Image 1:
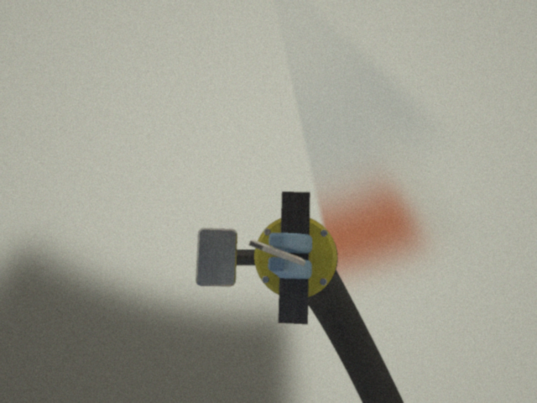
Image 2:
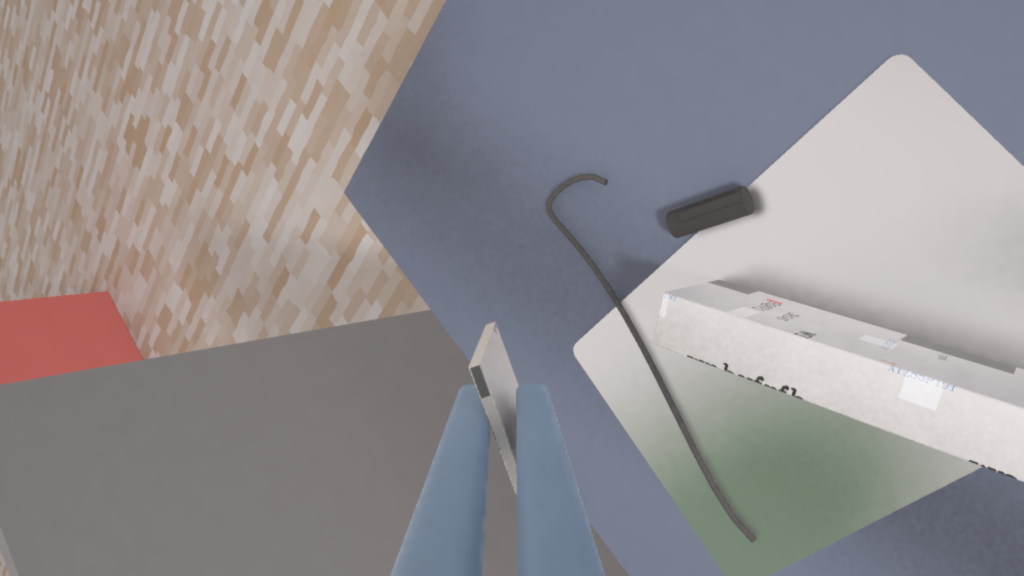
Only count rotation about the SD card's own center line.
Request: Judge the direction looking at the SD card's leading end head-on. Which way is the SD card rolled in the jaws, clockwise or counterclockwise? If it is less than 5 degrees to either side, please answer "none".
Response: clockwise
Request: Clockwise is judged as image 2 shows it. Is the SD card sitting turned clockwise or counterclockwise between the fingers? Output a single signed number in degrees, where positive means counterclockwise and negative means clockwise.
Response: +19
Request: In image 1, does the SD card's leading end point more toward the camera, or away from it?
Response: toward
